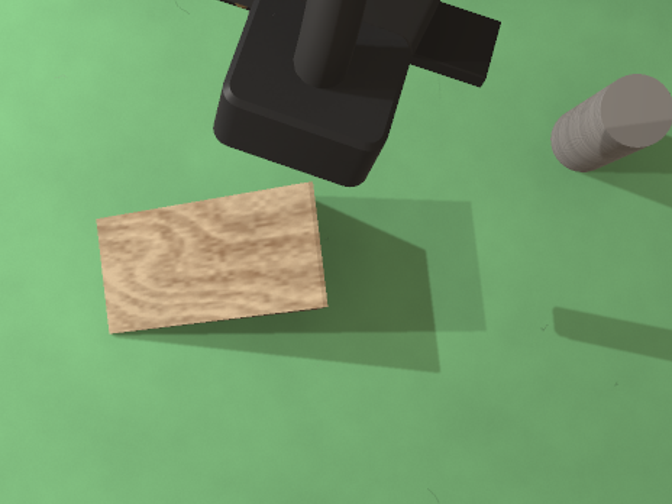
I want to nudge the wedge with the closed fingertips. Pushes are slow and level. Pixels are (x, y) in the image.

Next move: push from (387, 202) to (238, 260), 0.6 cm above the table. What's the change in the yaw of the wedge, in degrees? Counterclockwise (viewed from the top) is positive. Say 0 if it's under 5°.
0
